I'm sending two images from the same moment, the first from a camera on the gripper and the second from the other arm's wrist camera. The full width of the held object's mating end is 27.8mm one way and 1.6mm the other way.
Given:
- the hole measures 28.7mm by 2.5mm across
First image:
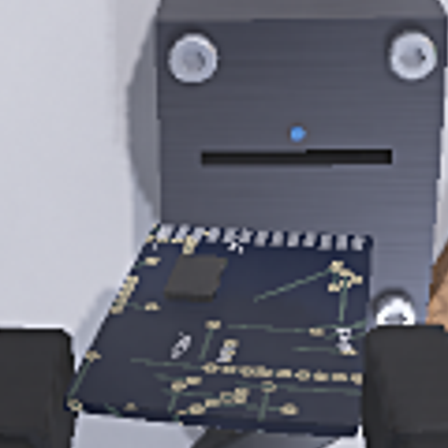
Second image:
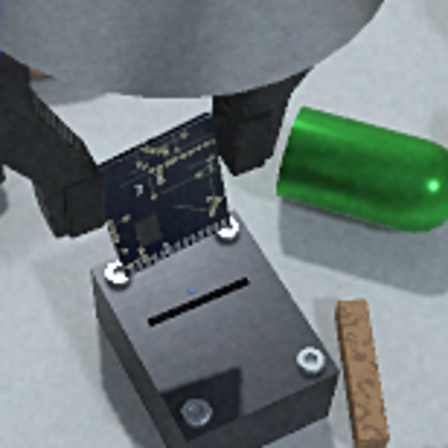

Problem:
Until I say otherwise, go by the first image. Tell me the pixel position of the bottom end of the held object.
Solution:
(262, 235)

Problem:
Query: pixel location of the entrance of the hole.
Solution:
(296, 158)

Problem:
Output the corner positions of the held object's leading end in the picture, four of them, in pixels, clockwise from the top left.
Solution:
(155, 223), (373, 235), (372, 246), (155, 234)

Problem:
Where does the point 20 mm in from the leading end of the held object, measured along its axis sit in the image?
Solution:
(239, 314)

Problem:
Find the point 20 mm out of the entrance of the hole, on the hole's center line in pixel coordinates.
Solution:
(302, 221)

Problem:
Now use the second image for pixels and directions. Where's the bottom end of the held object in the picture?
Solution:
(177, 249)

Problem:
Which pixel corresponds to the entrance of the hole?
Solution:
(198, 301)

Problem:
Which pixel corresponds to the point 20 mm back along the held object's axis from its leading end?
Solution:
(164, 200)

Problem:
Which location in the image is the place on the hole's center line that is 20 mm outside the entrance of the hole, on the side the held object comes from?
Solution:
(200, 258)

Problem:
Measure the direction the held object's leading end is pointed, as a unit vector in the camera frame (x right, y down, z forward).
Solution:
[0.15, 0.47, 0.87]

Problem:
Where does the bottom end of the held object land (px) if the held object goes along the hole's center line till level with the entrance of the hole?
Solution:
(178, 305)

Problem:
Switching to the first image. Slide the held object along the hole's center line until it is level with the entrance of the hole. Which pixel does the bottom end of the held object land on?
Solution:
(260, 150)

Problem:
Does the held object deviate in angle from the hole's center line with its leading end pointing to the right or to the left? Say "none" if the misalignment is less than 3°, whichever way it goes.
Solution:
Right

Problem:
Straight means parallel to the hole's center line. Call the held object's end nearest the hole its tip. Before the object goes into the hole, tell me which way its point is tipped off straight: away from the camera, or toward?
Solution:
Away

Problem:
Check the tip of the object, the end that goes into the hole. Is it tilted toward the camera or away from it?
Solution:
Away from it
